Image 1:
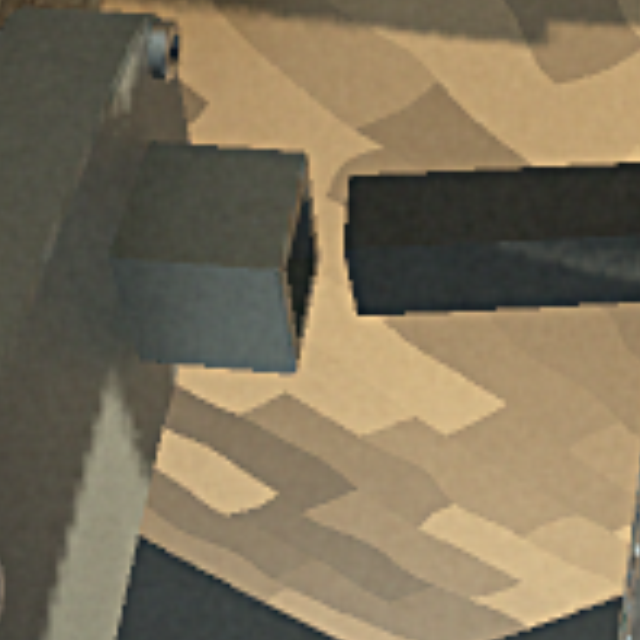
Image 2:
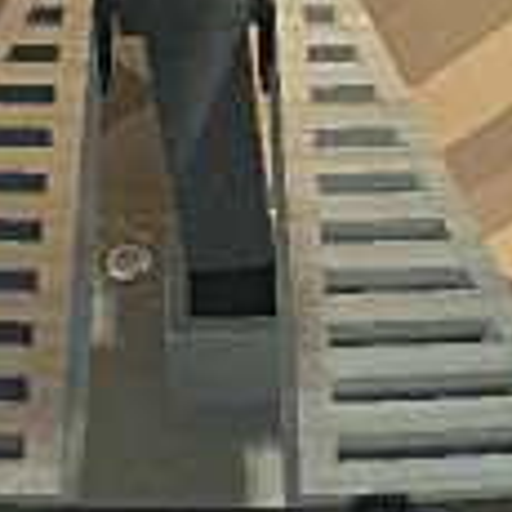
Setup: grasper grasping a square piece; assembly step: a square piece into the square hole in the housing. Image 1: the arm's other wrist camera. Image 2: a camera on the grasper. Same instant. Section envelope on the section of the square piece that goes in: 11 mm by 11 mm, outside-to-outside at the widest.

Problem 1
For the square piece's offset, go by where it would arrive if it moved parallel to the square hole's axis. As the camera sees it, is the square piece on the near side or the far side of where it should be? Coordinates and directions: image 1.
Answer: the far side
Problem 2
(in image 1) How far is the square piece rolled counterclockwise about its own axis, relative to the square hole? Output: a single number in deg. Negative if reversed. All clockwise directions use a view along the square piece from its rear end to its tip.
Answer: 0
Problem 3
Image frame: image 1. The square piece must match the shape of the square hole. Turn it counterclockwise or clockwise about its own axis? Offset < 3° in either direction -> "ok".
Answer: ok
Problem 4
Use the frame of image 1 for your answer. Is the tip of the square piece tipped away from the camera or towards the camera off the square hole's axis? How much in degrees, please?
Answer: 1° towards
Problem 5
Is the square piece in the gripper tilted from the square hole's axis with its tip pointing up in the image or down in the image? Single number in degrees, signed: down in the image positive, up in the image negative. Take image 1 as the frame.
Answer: +6
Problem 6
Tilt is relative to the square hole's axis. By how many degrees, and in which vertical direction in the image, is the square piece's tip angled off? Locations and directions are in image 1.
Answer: 6° down
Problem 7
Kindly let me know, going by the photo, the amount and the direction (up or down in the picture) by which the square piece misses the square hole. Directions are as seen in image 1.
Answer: Up, 2.4 mm
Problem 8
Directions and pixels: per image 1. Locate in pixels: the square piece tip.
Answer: (352, 246)
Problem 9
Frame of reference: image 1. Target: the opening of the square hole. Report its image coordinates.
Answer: (301, 264)
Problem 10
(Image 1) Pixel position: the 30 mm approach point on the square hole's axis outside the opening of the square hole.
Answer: (573, 282)
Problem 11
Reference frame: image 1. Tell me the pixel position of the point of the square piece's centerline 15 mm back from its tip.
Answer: (486, 240)
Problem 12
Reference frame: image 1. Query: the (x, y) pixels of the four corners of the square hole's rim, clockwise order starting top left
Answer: (305, 185), (315, 260), (298, 342), (285, 268)
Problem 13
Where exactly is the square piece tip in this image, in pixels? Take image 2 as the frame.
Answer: (229, 236)
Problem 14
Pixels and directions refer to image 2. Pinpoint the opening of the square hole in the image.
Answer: (230, 280)
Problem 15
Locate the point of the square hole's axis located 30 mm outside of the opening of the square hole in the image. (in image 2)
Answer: (221, 132)
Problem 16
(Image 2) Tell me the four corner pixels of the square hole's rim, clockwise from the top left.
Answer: (184, 245), (274, 242), (277, 316), (184, 319)
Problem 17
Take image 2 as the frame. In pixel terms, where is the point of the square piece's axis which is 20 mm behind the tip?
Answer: (212, 127)
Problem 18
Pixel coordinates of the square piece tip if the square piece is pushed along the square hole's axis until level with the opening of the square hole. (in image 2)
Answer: (231, 260)
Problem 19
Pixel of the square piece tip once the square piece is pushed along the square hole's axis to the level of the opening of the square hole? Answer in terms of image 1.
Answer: (306, 242)
